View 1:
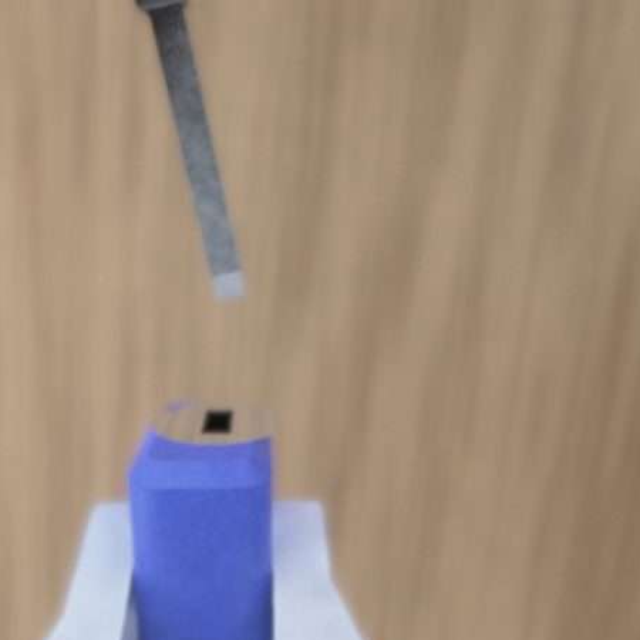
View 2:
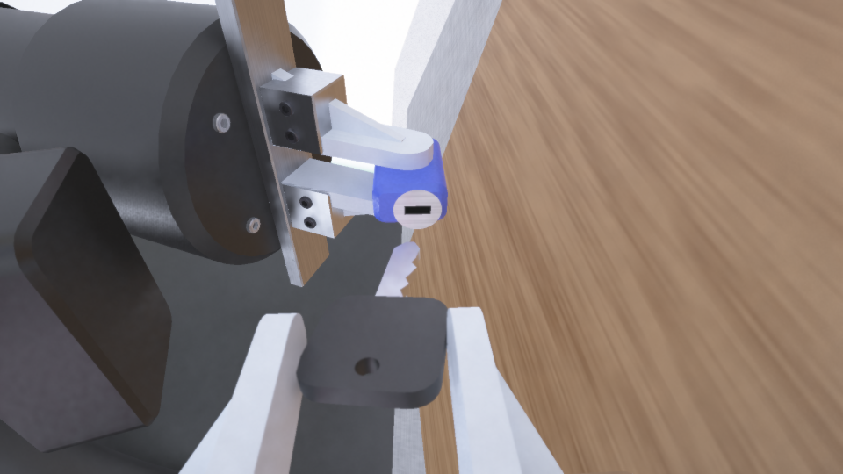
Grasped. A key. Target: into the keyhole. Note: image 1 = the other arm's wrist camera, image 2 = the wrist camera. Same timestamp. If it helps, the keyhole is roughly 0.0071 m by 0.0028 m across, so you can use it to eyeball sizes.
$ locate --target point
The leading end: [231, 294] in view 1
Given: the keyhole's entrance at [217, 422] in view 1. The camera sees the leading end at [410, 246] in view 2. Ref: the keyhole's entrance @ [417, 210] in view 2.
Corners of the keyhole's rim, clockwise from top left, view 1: [206, 411], [233, 410], [230, 434], [200, 434]
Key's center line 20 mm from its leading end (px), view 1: [175, 50]
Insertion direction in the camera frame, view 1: [0.00, 0.96, 0.27]
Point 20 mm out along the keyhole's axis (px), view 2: [421, 261]
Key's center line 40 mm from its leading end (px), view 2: [371, 366]
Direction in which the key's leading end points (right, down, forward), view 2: [0.14, -0.47, 0.87]
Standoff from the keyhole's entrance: 12.7 mm
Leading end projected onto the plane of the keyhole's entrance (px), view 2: [409, 215]
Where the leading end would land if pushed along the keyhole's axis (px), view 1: [234, 429]
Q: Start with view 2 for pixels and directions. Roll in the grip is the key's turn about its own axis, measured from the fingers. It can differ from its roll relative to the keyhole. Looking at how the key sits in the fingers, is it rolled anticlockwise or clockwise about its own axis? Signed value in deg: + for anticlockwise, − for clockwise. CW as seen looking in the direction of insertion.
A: 3.3
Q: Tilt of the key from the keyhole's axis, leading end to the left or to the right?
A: Right
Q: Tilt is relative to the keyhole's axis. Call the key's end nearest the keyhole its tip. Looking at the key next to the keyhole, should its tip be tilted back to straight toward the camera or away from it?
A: Its tip should be tilted back toward the camera.
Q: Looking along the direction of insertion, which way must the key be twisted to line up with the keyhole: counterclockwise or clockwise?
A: clockwise
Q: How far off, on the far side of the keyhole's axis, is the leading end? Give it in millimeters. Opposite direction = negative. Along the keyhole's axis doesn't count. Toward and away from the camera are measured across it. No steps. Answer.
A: 1.6
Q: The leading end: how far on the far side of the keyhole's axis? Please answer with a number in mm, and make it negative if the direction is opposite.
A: 1.6
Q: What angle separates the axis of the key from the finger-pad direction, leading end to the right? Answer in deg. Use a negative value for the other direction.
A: 10.9
